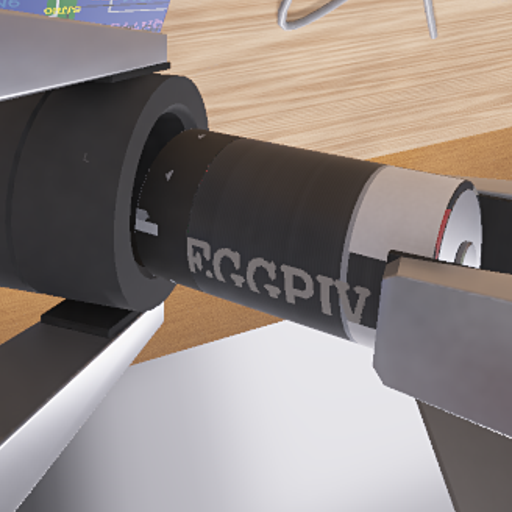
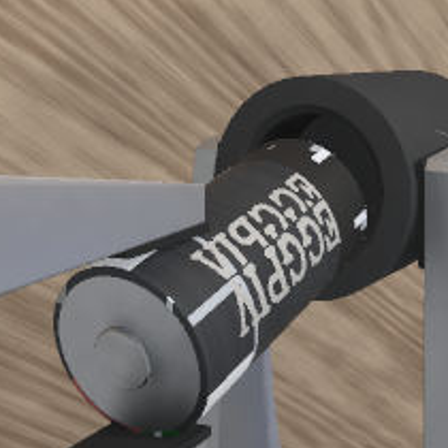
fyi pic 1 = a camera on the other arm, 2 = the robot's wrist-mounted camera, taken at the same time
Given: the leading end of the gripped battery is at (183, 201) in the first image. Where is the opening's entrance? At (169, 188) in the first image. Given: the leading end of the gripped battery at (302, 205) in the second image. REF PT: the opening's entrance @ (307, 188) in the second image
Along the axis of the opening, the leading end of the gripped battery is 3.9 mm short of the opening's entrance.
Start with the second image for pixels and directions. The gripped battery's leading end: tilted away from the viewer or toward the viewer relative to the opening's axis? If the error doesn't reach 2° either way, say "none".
Toward
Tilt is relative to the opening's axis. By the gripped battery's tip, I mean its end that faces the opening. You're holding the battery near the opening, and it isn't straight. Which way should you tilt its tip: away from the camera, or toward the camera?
away
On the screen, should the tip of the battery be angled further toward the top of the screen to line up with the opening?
No
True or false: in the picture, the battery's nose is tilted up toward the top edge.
True
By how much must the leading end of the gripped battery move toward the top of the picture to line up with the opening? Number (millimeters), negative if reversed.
+2.8
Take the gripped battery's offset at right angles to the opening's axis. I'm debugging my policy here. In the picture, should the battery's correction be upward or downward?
Upward
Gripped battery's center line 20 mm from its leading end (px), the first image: (279, 226)
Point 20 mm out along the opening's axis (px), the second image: (248, 203)
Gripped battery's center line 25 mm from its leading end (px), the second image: (226, 269)
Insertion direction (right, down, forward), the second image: [0.43, 0.00, 0.90]
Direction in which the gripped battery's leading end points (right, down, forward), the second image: [0.42, -0.27, 0.87]
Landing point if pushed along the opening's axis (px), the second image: (312, 202)
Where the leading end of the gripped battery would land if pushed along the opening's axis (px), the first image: (163, 199)
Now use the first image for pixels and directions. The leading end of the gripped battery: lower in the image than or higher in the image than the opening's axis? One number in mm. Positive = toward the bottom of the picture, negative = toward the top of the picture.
+1.9
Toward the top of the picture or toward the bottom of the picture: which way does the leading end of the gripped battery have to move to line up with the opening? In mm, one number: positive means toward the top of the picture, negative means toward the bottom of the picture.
+1.9
